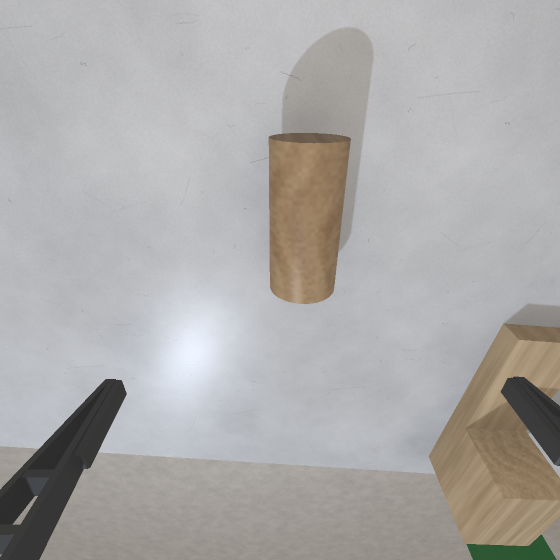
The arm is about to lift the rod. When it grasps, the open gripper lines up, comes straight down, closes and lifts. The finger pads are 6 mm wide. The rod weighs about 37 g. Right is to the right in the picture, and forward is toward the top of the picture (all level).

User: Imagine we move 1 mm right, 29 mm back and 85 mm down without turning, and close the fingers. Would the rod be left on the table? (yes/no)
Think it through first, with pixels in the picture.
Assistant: Open fingertips: [202, 301] and [396, 300]
Their height above the table: 11 mm
Way in: clear.
Between the pads: nothing. They close 11 mm to the side of it.
Answer: yes

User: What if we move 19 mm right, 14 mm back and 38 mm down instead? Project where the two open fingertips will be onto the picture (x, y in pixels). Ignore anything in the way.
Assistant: [218, 335] and [481, 333]

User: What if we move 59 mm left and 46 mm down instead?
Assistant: [25, 298] and [291, 296]
